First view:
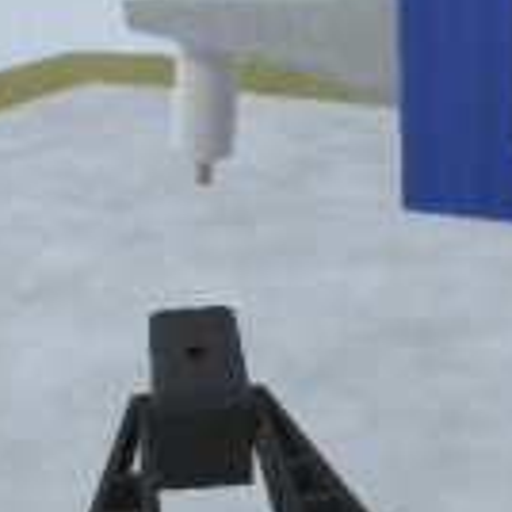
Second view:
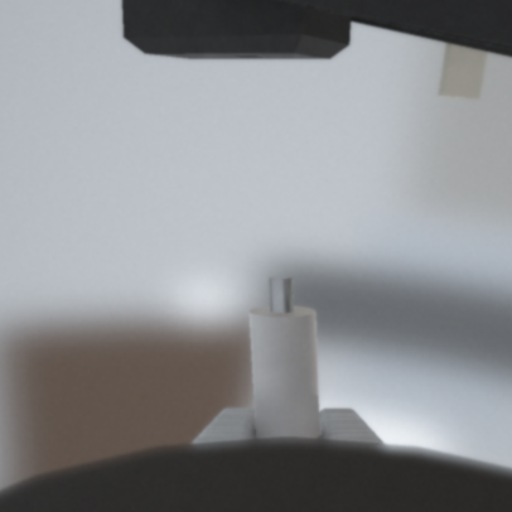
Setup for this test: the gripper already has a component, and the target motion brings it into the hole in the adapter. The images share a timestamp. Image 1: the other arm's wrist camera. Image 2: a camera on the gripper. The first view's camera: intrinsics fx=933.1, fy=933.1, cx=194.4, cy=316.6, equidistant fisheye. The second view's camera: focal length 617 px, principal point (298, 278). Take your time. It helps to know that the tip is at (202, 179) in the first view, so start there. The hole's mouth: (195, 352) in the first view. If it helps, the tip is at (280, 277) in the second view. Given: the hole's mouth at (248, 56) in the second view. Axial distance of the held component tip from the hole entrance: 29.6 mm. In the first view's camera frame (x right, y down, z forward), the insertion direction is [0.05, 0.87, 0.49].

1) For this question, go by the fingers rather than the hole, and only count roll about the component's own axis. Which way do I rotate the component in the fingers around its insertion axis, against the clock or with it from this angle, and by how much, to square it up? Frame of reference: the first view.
With the clock, 29.9°
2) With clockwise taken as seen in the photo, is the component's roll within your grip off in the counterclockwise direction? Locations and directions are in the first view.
Yes
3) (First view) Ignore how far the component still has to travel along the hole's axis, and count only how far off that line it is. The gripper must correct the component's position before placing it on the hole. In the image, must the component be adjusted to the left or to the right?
To the left
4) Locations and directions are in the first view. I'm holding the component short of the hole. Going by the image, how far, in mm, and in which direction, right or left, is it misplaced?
2.1 mm, right
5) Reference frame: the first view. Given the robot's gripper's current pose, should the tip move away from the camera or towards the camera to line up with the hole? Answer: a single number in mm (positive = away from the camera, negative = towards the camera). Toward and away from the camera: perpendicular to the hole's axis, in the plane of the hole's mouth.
+6.8
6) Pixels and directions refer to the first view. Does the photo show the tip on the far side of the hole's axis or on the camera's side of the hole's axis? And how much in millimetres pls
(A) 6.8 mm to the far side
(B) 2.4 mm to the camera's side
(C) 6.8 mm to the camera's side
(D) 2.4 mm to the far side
C
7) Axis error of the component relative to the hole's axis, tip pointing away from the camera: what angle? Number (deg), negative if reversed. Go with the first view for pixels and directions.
+6.9
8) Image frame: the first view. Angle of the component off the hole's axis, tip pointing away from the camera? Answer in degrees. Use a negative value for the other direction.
+6.9
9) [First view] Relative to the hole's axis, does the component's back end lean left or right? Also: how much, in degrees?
Right, 4.4°
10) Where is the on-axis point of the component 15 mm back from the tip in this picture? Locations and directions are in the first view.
(207, 67)
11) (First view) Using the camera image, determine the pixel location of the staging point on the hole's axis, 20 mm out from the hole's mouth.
(188, 227)
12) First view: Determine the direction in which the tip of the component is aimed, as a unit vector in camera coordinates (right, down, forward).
[-0.03, 0.81, 0.59]
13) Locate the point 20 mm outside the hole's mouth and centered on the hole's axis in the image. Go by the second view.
(247, 203)
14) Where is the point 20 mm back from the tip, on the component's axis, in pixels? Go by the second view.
(286, 411)
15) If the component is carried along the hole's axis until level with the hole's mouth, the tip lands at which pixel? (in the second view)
(286, 55)
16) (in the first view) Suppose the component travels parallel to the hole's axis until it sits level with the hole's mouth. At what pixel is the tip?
(212, 377)
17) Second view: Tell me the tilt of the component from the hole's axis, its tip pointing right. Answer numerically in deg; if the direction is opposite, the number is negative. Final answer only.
-3.9
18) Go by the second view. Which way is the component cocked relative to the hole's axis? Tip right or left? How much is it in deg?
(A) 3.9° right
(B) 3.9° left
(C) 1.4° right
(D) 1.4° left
B
